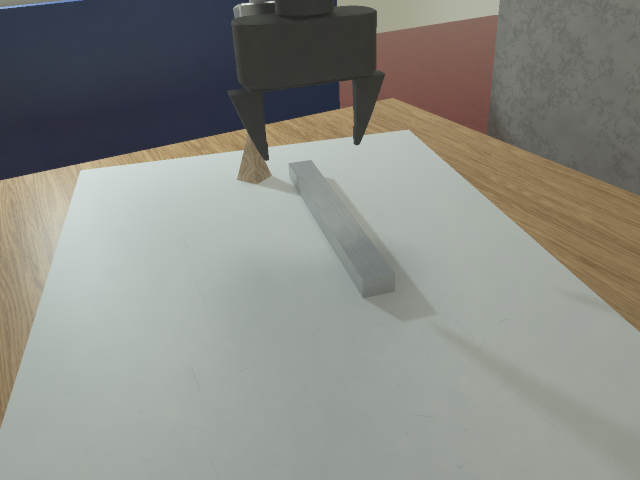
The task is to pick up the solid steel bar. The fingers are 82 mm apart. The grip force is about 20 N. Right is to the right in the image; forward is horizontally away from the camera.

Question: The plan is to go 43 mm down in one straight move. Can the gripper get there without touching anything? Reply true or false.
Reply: true
